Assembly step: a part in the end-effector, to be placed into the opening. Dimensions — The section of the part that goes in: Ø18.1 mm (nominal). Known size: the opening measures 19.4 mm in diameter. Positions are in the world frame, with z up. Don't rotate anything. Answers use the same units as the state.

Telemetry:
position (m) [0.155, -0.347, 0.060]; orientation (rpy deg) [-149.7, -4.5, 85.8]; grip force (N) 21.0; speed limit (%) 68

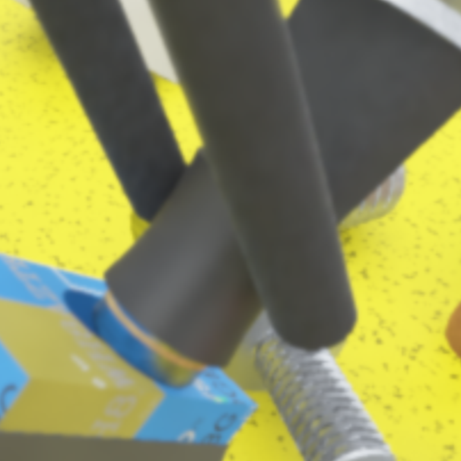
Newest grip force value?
21.0 N

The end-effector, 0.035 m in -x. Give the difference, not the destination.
[-0.035, 0.000, 0.000]
